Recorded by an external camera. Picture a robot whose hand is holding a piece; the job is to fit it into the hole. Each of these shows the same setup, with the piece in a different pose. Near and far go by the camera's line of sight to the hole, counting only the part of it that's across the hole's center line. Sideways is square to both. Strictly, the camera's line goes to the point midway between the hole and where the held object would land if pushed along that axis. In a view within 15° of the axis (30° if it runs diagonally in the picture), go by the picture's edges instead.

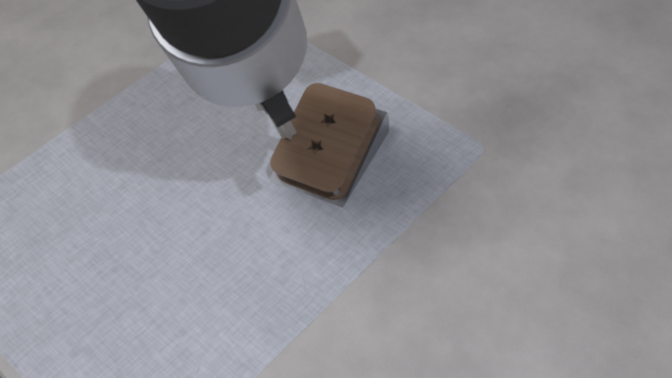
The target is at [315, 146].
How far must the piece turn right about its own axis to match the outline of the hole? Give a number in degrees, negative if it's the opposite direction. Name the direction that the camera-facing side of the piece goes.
-26
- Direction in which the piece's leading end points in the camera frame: [0.18, 0.38, 0.91]

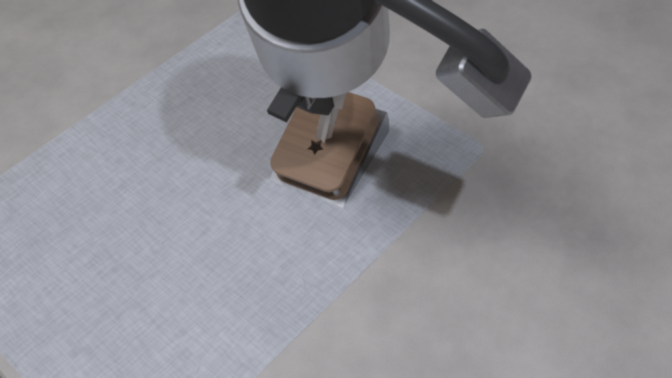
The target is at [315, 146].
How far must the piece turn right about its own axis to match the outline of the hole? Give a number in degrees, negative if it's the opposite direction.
-15
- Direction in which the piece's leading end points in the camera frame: [-0.13, 0.43, 0.89]

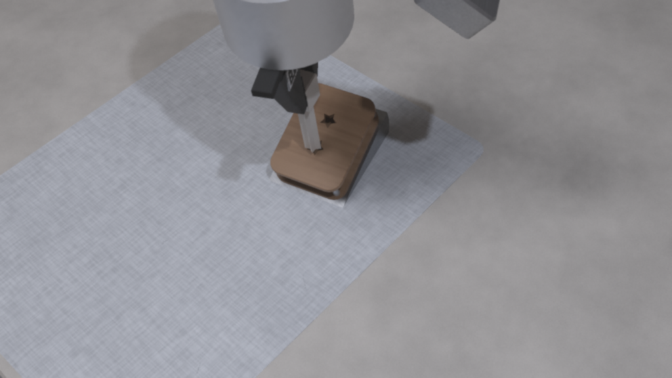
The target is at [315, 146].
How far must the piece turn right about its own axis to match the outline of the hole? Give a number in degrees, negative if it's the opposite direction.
-1
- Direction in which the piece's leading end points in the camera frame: [0.09, 0.53, 0.84]

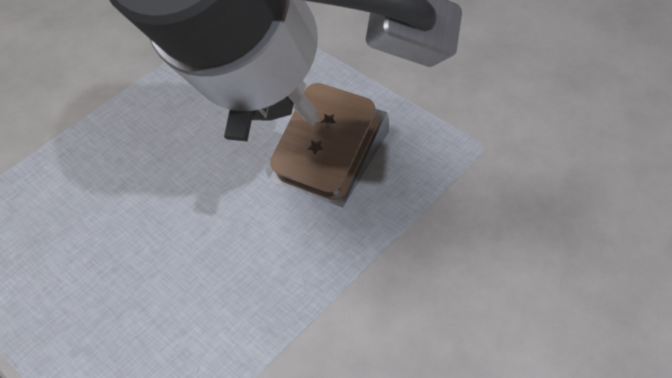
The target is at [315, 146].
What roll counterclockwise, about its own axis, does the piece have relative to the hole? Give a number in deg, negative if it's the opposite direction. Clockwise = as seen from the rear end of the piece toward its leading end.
1
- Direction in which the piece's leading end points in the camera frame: [0.25, 0.24, 0.94]

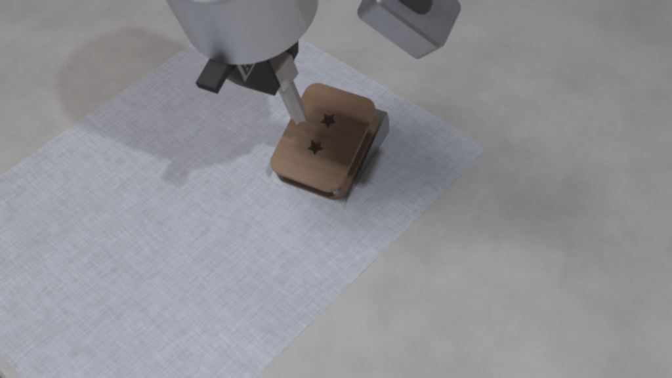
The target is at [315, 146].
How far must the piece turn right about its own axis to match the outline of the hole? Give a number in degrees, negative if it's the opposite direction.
12
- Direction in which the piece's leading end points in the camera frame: [0.17, 0.40, 0.90]
